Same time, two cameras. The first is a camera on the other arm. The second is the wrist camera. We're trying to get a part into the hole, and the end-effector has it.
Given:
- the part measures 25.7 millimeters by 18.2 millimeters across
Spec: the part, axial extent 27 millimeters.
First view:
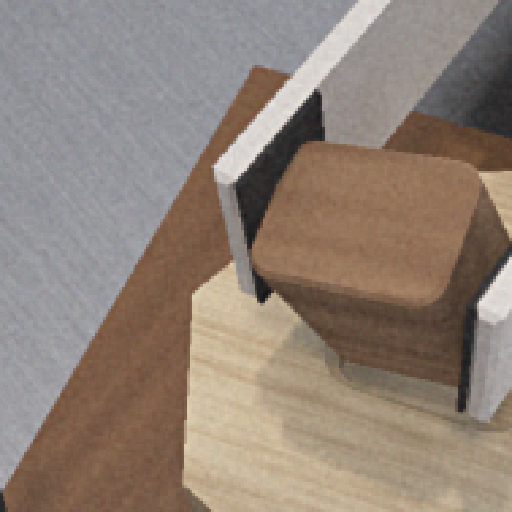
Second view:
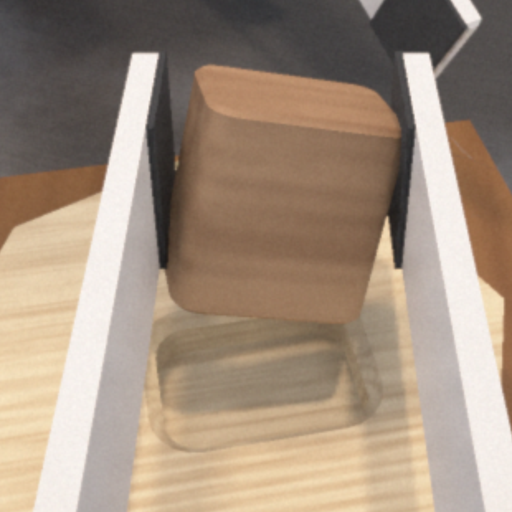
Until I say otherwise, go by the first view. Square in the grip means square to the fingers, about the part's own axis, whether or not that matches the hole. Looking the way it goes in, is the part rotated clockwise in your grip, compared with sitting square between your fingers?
No
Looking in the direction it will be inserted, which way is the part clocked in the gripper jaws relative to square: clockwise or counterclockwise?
Counterclockwise
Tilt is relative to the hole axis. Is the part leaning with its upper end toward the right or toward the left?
Its upper end is leaning toward the left.
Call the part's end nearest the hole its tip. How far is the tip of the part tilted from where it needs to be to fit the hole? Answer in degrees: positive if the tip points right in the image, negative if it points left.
+18.8°
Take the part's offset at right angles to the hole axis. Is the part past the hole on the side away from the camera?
No
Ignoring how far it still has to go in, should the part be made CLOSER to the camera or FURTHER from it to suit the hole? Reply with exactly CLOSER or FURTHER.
FURTHER
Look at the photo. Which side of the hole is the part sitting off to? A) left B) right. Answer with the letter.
A
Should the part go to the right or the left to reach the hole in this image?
The right
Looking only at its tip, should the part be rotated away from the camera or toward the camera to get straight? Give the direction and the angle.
Toward the camera, 11.1°
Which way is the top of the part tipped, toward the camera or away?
toward
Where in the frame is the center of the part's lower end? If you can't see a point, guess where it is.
(431, 316)
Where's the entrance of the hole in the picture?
(442, 342)
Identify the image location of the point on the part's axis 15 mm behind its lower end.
(395, 266)
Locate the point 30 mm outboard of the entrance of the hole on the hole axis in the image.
(453, 205)
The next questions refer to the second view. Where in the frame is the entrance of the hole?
(259, 365)
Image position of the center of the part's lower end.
(258, 285)
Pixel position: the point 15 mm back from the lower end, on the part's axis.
(280, 184)
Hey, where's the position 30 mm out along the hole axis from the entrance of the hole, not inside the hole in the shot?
(257, 205)
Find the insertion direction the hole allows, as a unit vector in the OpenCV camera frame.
[-0.01, 0.79, 0.62]
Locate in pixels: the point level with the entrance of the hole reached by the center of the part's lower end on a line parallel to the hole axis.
(258, 342)
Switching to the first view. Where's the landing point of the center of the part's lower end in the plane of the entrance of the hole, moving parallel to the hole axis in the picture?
(428, 363)
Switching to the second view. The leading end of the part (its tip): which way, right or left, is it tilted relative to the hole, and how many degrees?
Left, 12.0°
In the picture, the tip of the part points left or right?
left
